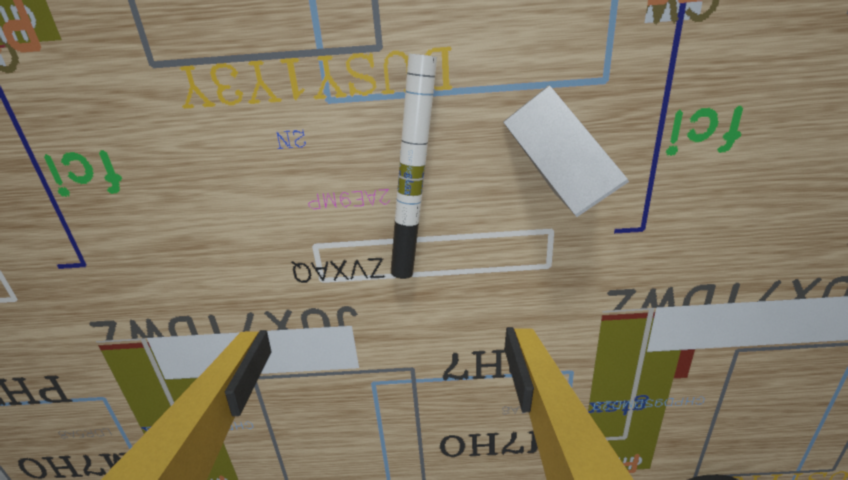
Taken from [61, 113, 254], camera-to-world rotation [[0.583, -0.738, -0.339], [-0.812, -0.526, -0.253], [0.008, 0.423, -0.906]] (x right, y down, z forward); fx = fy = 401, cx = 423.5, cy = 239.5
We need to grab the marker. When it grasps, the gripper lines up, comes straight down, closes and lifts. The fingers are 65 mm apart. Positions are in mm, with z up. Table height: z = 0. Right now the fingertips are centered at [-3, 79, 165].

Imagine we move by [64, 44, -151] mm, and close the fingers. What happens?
The fingers miss it, and close on air.

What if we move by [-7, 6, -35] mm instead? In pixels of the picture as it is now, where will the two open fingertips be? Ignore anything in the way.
[279, 283] and [460, 281]

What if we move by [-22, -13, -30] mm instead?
[301, 342] and [475, 340]

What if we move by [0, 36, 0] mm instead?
[142, 275] and [398, 272]

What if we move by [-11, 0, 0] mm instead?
[252, 365] and [479, 362]
